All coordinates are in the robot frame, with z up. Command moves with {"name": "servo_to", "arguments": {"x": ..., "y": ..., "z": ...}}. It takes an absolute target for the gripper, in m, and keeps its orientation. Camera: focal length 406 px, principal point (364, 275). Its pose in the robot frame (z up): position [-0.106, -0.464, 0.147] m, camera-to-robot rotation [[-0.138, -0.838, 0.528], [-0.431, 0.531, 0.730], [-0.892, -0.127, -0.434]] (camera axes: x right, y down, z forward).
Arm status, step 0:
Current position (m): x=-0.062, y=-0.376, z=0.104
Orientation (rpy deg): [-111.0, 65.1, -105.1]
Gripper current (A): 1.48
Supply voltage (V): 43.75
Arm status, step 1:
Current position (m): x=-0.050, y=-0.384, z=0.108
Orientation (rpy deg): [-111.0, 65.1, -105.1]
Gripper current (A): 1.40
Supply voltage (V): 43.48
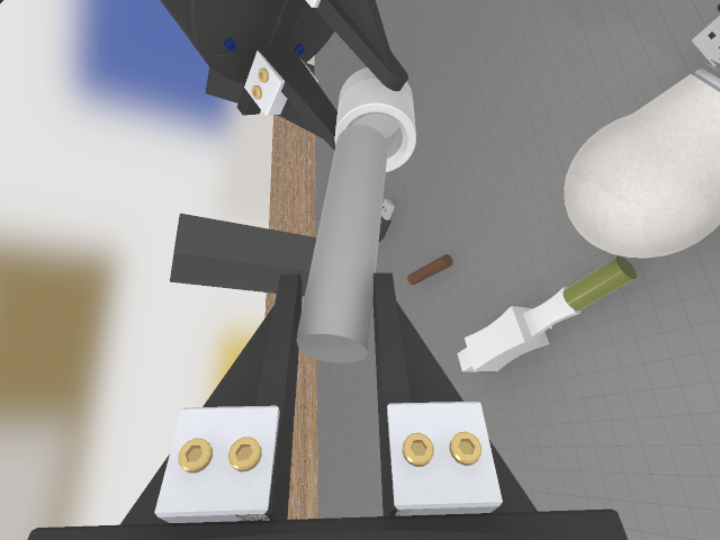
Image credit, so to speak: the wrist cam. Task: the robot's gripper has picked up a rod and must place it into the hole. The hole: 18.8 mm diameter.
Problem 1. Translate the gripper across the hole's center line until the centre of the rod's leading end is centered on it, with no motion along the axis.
{"name": "servo_to", "arguments": {"x": -0.051, "y": -0.385, "z": 0.104}}
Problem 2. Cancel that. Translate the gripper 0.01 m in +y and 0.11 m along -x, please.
{"name": "servo_to", "arguments": {"x": -0.160, "y": -0.374, "z": 0.108}}
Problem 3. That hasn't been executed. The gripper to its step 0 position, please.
{"name": "servo_to", "arguments": {"x": -0.062, "y": -0.376, "z": 0.104}}
